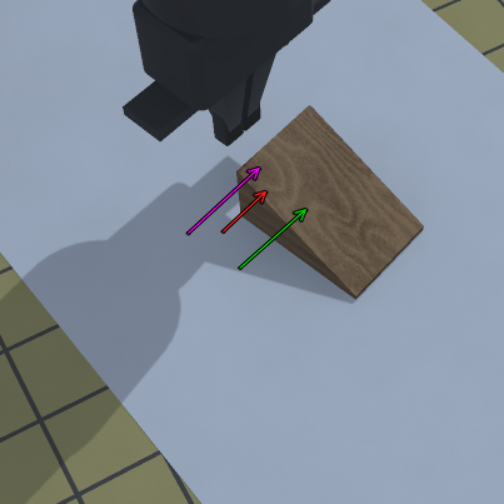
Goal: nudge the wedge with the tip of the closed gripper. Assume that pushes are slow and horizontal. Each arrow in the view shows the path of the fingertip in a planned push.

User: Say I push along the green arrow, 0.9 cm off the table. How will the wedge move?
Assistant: It slides along with almost no turn.
